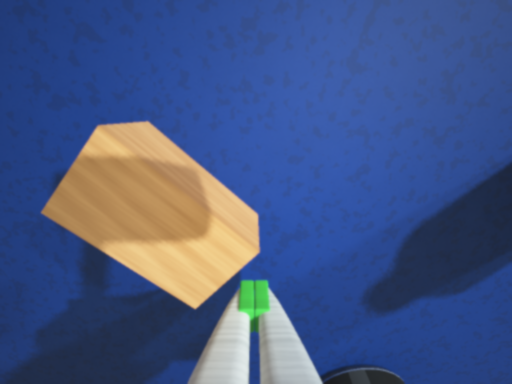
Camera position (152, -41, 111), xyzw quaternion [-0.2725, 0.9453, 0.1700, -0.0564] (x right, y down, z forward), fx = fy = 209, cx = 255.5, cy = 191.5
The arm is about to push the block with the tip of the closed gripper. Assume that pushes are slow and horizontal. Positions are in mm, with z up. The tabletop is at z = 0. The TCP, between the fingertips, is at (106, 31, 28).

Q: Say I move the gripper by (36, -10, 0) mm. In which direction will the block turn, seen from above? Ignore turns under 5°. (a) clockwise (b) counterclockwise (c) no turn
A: c

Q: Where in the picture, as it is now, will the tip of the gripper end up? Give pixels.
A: (200, 245)
